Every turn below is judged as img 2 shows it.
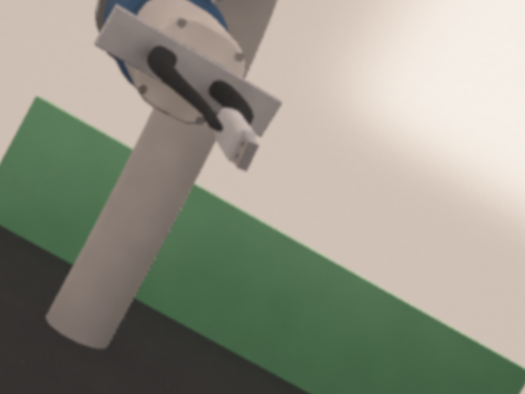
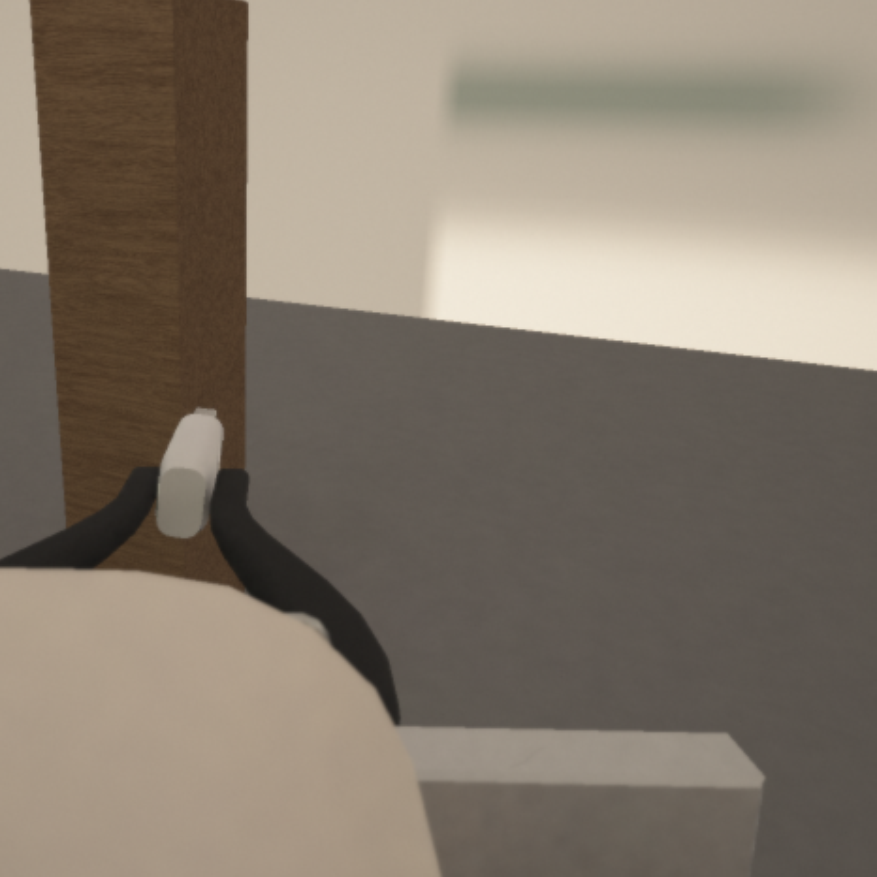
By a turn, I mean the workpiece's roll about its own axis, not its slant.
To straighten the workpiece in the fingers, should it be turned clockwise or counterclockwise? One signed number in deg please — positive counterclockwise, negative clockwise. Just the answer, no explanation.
+7
